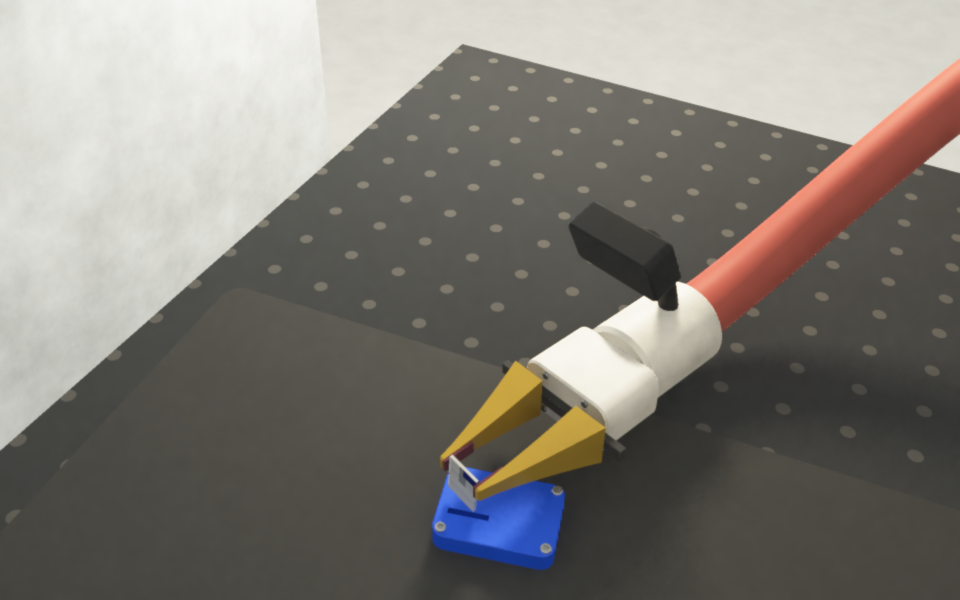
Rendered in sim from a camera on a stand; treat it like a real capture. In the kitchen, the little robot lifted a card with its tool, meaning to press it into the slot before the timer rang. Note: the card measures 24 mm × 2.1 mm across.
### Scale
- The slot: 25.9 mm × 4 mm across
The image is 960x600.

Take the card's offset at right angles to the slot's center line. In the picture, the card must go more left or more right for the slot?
More right

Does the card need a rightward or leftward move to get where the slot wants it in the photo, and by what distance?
Rightward, 4.3 mm

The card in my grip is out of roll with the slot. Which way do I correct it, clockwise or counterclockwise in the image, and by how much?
Counterclockwise, by 36°.

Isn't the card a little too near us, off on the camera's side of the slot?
No

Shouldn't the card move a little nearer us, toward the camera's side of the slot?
Yes

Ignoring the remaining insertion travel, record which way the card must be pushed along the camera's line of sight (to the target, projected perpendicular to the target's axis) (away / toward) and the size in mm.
Toward, 7.4 mm

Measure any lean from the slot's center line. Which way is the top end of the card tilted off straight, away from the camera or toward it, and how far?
Toward the camera, 3 degrees

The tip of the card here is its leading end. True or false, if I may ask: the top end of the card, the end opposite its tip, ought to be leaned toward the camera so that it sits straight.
False

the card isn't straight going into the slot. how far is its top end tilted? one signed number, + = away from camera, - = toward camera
-3°

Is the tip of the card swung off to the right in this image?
No.
